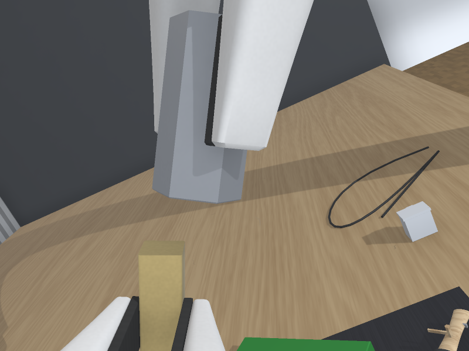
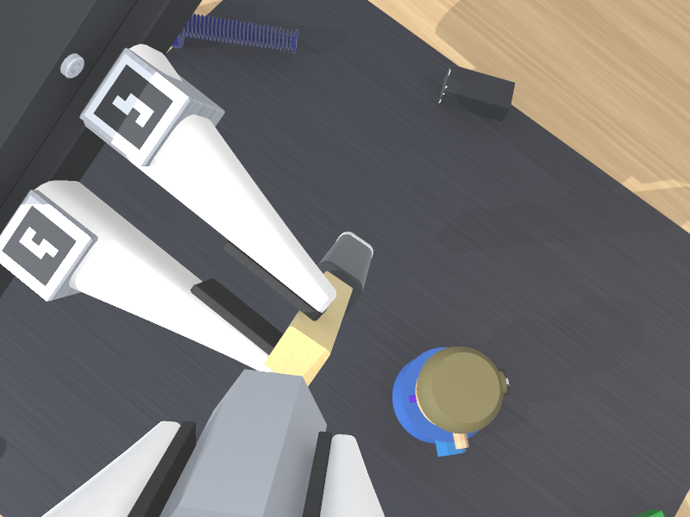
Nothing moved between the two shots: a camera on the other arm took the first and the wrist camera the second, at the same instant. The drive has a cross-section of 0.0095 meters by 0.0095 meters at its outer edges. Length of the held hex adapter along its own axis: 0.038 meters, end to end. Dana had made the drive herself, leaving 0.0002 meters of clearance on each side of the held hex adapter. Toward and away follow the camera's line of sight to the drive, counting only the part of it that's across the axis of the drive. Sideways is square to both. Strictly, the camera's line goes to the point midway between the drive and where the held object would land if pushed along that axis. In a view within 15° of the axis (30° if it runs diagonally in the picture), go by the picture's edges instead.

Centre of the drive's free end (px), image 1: (162, 247)
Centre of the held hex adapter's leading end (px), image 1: (196, 195)
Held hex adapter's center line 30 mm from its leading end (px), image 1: (212, 59)
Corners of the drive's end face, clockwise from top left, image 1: (144, 240), (185, 240), (182, 255), (137, 255)
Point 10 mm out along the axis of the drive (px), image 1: (161, 204)
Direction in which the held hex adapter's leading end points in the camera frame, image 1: [-0.12, 0.99, 0.10]
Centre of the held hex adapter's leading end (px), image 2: (270, 416)
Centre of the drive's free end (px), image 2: (297, 358)
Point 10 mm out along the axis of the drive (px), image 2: (288, 375)
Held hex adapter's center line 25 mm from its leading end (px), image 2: (239, 506)
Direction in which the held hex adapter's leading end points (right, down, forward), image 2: [0.06, -0.27, 0.96]
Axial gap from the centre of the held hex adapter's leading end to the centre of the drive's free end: 11.9 mm
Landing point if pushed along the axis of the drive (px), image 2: (281, 393)
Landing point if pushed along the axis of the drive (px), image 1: (196, 245)

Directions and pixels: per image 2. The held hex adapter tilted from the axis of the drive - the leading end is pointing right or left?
Left

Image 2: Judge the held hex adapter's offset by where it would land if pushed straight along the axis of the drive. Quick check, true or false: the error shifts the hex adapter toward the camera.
False

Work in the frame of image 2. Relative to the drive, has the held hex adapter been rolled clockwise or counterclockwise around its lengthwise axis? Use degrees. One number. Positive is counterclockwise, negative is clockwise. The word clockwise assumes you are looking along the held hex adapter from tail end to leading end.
-32

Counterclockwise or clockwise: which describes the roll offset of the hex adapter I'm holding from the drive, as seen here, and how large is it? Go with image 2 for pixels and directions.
Clockwise, 32°.

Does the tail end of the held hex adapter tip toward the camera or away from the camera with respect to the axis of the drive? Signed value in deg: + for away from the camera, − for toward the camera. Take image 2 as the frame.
7
